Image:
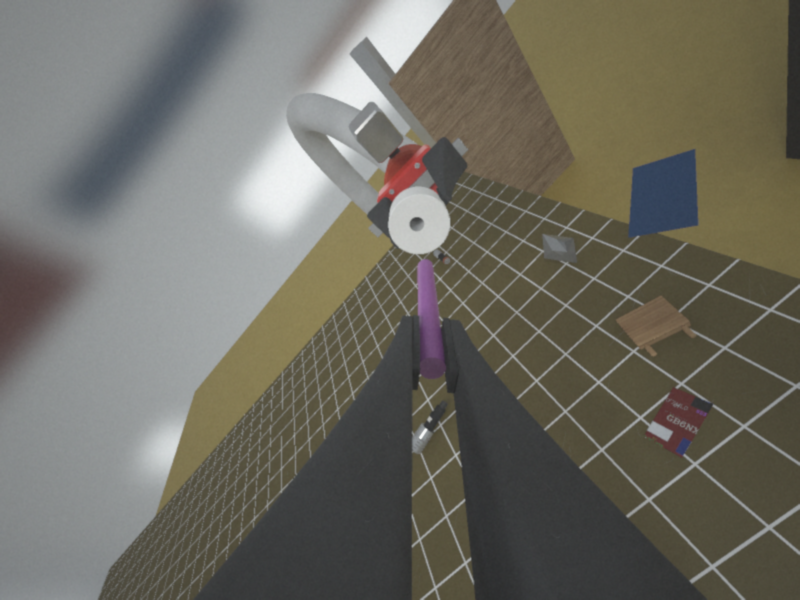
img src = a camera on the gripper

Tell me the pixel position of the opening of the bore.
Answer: [416, 224]
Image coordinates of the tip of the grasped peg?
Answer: [425, 266]
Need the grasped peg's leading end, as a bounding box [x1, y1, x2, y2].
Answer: [417, 259, 432, 273]
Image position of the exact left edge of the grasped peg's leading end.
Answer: [417, 267]
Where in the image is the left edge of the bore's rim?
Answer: [409, 225]
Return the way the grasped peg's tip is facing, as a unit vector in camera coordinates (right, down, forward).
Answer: [0.04, -0.45, 0.89]
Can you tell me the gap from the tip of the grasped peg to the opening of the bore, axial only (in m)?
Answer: 0.0590 m
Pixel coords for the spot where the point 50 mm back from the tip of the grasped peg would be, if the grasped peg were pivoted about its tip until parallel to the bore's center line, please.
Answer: [434, 327]
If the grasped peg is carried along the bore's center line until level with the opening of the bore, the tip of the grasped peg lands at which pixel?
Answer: [419, 227]
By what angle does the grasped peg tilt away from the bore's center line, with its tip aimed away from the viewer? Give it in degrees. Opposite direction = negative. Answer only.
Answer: 5
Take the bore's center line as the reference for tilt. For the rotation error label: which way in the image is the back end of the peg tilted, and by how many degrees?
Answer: Left, 2°
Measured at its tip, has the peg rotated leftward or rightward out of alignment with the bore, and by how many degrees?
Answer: Rightward, 2°
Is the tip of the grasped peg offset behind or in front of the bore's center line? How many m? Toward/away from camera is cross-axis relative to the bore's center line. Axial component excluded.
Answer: behind, 0.0027 m
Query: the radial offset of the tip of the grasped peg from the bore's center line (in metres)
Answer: 0.0030 m
